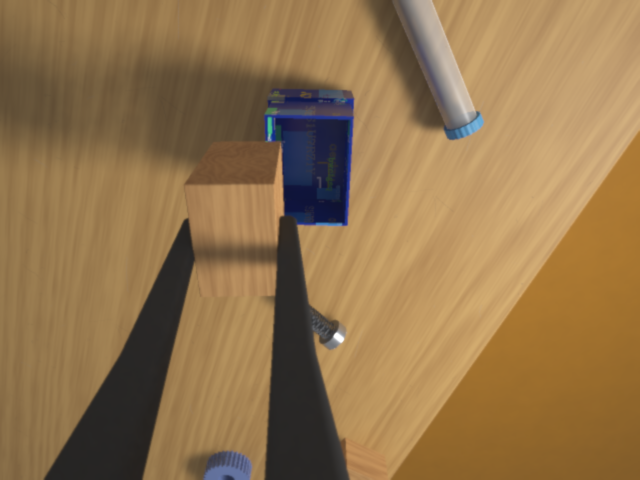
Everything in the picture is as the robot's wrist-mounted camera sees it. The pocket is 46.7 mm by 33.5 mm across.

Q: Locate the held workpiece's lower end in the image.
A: [250, 188]

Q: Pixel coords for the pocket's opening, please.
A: [308, 173]

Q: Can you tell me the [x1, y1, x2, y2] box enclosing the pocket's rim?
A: [267, 117, 350, 223]

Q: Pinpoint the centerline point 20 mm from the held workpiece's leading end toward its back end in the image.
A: [245, 207]

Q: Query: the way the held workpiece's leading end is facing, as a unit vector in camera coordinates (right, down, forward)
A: [-0.04, -0.46, 0.89]

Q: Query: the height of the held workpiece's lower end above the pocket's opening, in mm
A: 9.8 mm

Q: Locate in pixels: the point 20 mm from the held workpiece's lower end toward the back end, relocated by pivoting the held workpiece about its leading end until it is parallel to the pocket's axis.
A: [243, 208]

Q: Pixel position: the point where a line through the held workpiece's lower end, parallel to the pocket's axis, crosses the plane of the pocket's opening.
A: [254, 180]

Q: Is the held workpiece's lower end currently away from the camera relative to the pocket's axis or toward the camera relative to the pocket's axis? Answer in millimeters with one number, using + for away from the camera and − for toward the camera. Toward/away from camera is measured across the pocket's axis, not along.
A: 9.4

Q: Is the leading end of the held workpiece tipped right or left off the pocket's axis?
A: Left

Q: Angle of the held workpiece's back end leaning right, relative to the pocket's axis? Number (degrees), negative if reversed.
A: 2.3
